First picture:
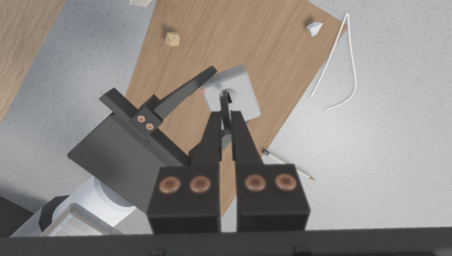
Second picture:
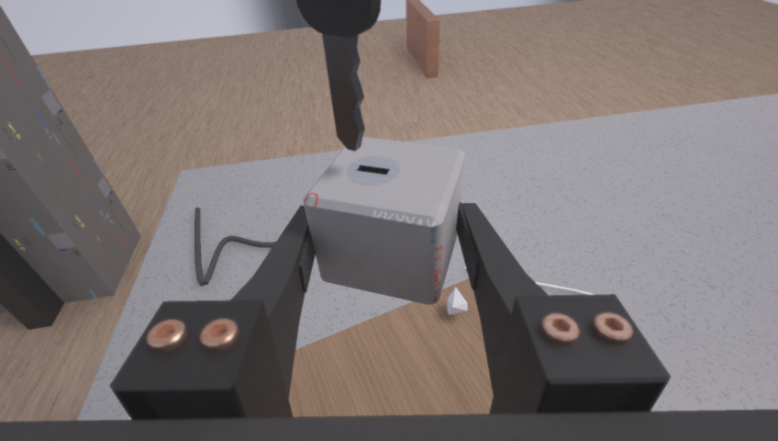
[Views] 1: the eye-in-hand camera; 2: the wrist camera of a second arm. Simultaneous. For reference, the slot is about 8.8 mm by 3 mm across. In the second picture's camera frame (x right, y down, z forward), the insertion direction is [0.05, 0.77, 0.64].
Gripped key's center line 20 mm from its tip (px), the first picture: (225, 104)
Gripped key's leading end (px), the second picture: (354, 148)
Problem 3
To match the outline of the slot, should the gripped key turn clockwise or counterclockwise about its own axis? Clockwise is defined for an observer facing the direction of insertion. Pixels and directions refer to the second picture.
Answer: Counterclockwise
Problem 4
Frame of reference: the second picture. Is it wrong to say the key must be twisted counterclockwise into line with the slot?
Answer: No
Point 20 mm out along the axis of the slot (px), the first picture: (229, 107)
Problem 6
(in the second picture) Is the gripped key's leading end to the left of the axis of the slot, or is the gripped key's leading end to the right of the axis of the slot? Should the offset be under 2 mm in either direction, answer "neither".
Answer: Left
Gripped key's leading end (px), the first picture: (225, 95)
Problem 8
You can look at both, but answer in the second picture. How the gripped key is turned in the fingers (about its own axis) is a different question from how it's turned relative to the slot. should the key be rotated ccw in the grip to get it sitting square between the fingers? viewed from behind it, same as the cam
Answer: no
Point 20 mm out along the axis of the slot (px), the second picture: (367, 99)
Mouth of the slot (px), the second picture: (373, 170)
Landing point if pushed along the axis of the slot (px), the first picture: (225, 92)
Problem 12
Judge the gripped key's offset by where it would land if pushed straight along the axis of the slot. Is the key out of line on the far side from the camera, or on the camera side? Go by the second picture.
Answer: On the far side from the camera, 1.2 mm.
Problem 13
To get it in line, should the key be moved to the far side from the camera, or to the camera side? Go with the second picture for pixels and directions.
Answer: To the camera side, 1.2 mm.
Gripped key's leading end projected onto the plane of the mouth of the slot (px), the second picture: (356, 169)
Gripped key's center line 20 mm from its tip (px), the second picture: (345, 71)
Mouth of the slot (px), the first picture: (228, 97)
